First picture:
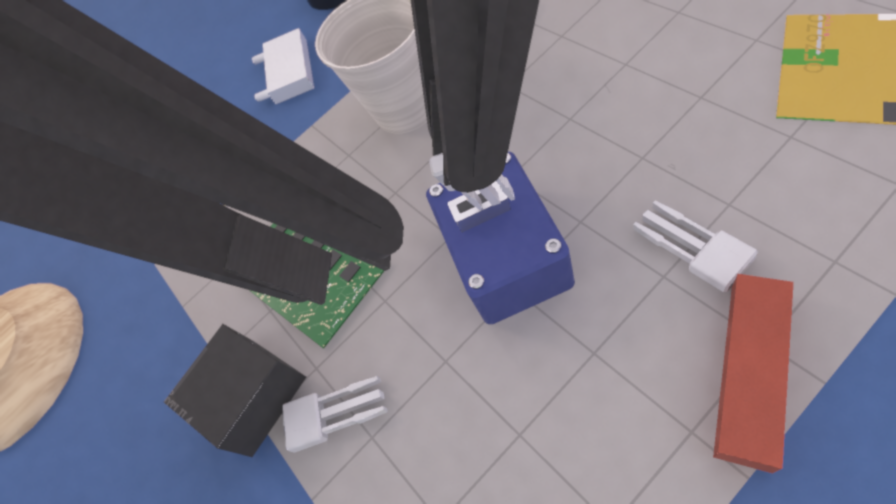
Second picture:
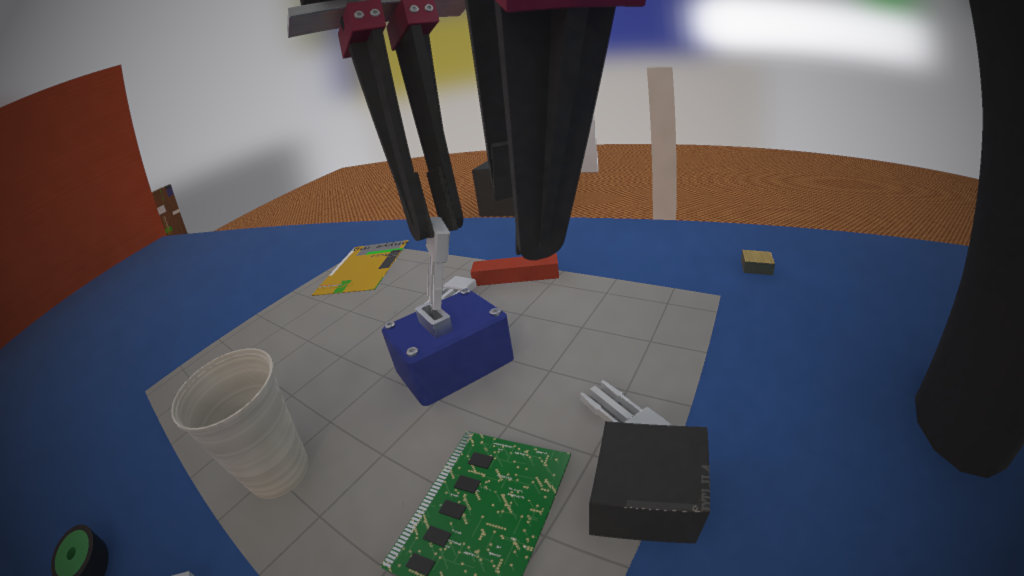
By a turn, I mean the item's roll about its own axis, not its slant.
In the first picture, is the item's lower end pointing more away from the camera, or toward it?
away

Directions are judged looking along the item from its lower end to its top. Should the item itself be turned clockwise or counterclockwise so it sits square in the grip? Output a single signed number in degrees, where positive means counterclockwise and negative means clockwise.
-12

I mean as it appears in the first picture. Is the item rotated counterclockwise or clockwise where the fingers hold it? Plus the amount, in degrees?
clockwise, 12 degrees
